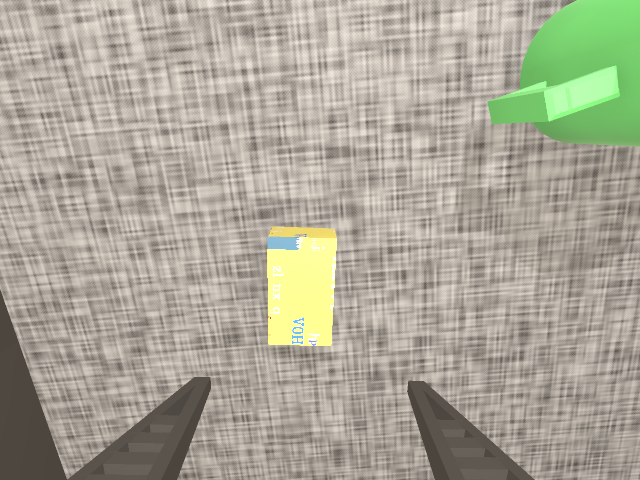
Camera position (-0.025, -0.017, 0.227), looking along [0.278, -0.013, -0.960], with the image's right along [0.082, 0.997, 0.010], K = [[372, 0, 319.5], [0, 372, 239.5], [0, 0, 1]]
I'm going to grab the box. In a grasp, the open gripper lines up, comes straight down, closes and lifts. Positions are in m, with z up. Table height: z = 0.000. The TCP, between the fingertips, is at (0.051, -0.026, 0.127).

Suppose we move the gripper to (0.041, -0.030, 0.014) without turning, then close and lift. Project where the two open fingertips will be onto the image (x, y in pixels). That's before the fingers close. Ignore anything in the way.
(252, 246) and (356, 249)

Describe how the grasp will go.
It's held firmly, and lifts cleanly.

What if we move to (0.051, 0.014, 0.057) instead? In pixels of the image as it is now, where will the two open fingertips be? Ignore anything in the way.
(330, 285) and (455, 287)

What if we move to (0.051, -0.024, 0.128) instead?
(215, 384) and (413, 387)

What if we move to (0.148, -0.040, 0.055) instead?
(248, 449) and (356, 451)

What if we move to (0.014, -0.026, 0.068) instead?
(233, 224) and (374, 228)
